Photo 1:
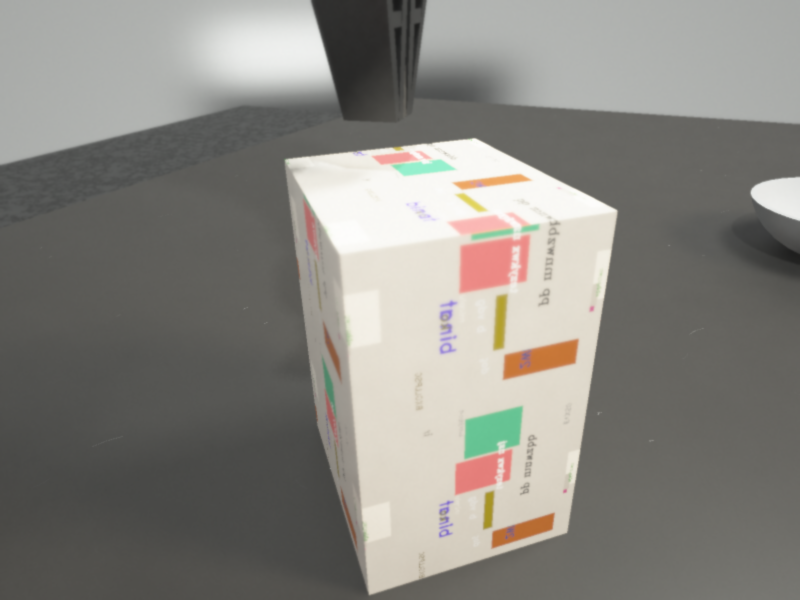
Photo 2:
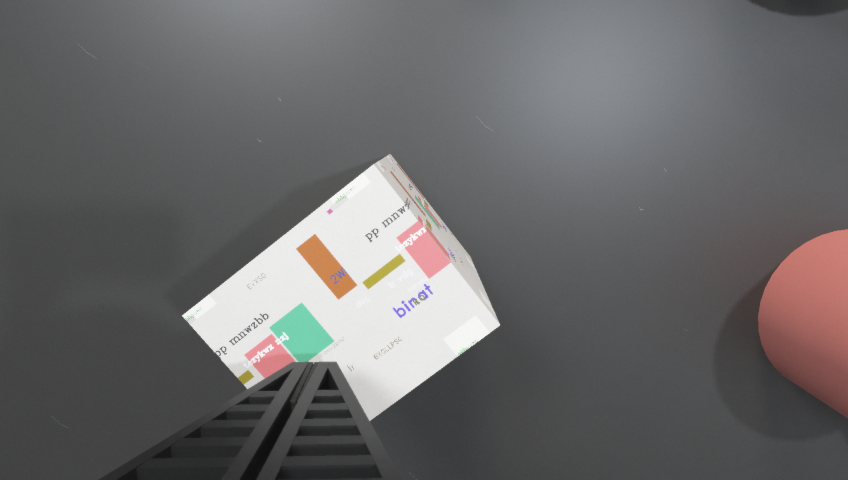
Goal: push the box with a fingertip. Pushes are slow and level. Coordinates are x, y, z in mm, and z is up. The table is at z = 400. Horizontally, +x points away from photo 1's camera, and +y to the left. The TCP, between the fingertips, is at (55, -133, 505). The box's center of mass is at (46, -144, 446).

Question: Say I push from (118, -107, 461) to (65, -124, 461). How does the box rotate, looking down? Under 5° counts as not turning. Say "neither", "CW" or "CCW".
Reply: CCW
